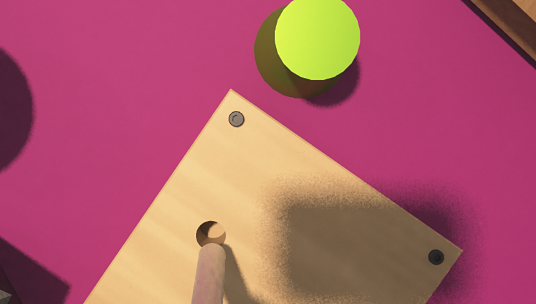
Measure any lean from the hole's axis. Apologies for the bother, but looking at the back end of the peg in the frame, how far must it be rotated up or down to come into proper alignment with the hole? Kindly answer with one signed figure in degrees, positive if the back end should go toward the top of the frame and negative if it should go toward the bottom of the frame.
+12.0°

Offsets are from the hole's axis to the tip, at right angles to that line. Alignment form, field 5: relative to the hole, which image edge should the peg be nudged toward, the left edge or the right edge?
Left edge

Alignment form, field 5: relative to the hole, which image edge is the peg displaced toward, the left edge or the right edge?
Right edge

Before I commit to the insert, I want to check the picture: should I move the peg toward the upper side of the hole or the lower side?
Move it toward the upper side in the picture.
